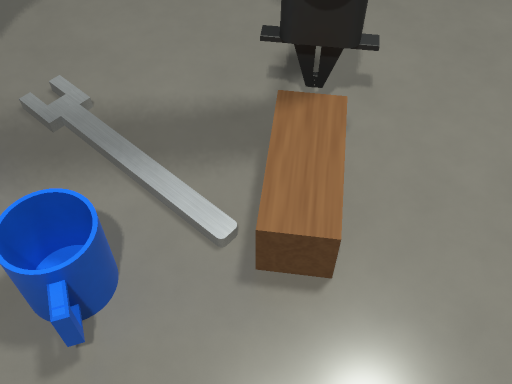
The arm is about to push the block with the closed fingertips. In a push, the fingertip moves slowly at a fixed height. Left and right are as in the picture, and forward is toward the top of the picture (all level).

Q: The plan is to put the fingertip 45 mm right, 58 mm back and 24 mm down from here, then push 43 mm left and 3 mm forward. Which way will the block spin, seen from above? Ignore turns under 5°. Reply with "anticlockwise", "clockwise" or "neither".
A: anticlockwise
